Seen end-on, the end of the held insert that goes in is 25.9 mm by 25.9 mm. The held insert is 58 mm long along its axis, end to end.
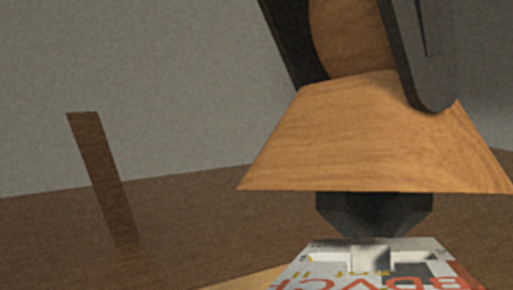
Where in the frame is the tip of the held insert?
x=371, y=235
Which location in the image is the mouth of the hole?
x=370, y=256
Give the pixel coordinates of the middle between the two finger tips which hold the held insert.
x=374, y=124
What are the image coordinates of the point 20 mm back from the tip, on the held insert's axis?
x=372, y=139
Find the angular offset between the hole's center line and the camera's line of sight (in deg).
78.8 degrees
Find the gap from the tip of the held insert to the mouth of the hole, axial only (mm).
3 mm
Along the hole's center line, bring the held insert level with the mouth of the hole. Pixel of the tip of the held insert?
x=371, y=250
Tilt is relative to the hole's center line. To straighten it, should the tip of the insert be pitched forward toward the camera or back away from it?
The tip should be pitched back away from the camera.
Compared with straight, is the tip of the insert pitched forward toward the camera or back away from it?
The tip is pitched forward toward the camera.
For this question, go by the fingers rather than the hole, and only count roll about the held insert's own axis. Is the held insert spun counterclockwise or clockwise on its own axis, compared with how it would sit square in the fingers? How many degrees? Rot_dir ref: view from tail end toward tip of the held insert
Counterclockwise, 23.1 degrees
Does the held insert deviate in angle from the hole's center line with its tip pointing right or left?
Left
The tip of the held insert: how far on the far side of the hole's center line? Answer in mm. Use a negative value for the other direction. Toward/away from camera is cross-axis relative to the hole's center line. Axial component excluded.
+6
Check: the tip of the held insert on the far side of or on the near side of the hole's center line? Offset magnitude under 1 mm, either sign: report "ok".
Far side
